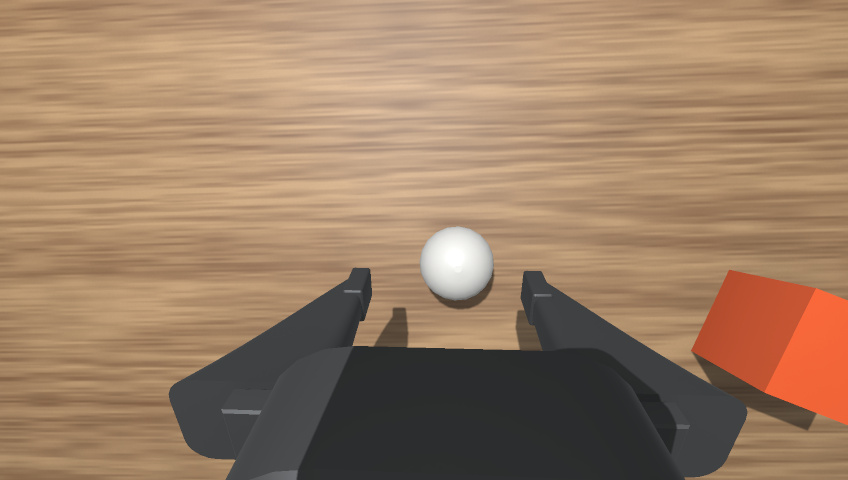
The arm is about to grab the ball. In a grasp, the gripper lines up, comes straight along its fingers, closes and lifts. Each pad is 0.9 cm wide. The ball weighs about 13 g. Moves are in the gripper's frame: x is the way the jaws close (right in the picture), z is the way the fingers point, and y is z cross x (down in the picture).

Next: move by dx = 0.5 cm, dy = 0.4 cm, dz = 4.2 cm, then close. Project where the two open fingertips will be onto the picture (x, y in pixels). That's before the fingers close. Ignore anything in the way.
[398, 241] and [514, 243]

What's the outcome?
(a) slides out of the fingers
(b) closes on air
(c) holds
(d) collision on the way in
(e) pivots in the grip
a

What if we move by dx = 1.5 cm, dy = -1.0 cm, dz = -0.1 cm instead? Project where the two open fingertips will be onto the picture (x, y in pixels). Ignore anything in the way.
[414, 258] and [572, 261]

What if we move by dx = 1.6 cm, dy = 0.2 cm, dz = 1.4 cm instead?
[418, 268] and [556, 271]
